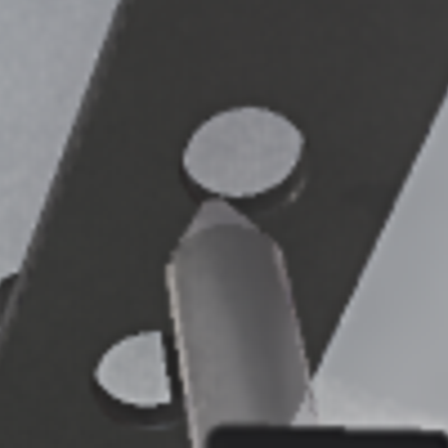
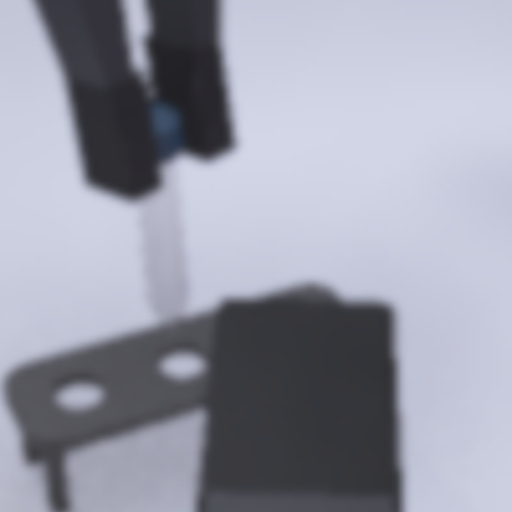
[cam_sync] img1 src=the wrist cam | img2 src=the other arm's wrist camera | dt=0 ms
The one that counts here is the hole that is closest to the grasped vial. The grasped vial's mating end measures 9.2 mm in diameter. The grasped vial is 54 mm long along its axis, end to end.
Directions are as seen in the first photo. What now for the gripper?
Swing the grasped vial's rear end 3 degrees toward the camera, pivoting on its tip. Shift the grasped vial 3.3 mm right and 0.8 mm away from the camera. Then push it straight in.
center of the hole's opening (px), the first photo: (245, 164)
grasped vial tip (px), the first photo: (214, 210)
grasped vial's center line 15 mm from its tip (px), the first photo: (235, 324)
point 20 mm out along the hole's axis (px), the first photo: (277, 297)
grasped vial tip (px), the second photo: (171, 326)
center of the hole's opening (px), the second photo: (182, 359)
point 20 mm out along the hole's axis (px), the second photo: (179, 286)
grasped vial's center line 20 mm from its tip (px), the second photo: (163, 254)
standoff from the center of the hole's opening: 7.2 mm
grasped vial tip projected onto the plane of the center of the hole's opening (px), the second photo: (172, 351)
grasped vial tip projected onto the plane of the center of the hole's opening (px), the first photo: (205, 164)
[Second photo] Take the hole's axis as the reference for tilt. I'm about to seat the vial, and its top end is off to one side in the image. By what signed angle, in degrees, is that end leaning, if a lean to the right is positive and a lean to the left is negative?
-3°
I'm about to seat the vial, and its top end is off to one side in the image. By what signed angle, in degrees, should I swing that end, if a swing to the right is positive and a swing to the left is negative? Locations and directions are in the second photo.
3°
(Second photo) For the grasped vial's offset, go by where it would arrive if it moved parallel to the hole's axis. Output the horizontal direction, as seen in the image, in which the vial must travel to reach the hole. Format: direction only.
right
